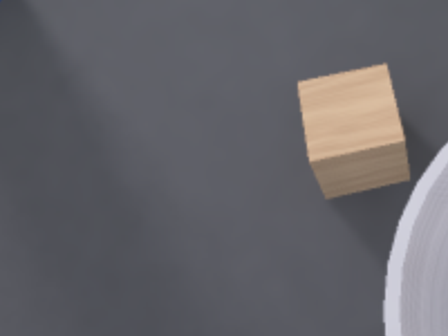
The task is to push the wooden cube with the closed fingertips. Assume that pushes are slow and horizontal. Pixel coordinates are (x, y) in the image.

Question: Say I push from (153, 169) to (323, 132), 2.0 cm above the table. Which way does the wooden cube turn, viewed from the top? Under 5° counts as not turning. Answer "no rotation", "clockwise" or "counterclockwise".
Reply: no rotation
